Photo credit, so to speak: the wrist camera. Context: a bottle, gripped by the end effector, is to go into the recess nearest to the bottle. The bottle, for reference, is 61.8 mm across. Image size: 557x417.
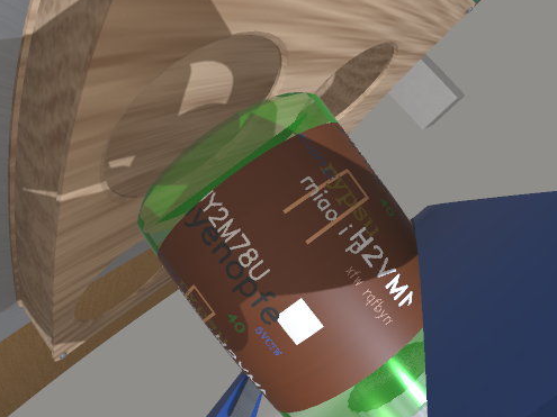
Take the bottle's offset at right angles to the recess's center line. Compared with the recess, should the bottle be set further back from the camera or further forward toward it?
Further back
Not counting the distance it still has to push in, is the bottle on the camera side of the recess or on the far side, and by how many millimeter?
On the camera side, 1.3 mm.
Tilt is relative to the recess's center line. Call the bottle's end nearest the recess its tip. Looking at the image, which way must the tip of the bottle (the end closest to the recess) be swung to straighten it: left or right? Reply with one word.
left
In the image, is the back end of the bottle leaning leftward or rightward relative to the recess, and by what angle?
Leftward, 5°
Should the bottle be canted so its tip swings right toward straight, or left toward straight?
Left
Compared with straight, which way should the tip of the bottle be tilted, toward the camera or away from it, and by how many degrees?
Away from the camera, 4°
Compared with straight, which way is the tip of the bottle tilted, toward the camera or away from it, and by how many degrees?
Toward the camera, 4°
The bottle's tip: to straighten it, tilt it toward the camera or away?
Away, by 4°.
